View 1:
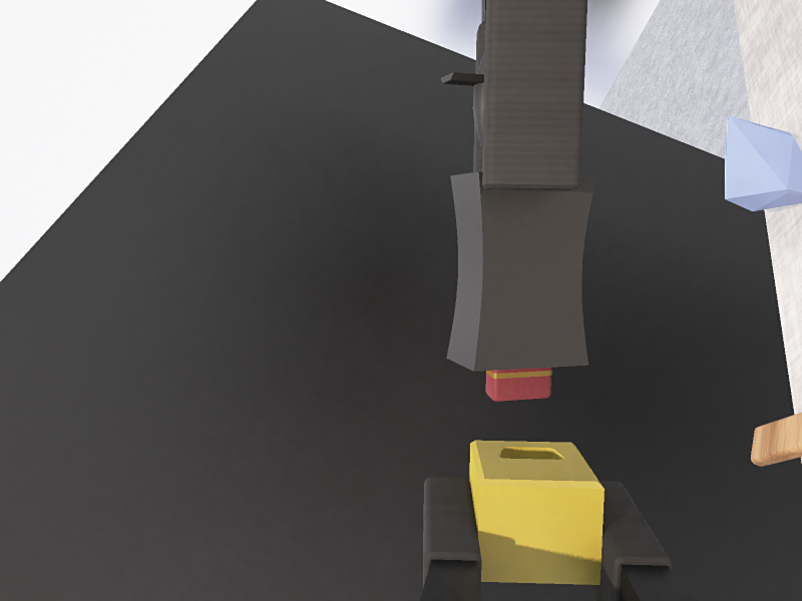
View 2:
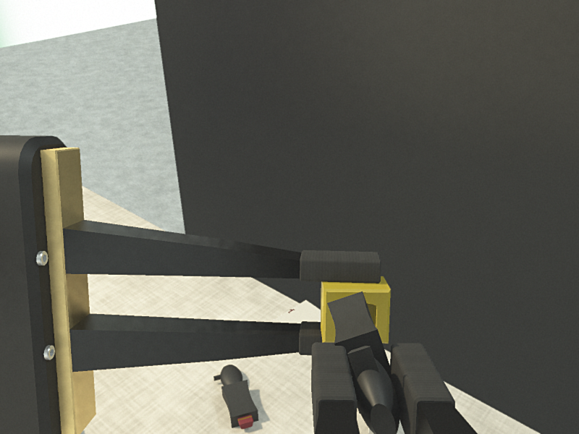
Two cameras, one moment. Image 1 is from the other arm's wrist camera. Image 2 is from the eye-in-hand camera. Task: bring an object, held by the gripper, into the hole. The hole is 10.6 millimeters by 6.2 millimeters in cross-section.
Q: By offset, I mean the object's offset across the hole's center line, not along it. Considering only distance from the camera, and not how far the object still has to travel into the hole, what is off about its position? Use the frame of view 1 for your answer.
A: It is too close to the camera
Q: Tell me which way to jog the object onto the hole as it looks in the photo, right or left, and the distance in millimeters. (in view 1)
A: Right, 2.6 millimeters
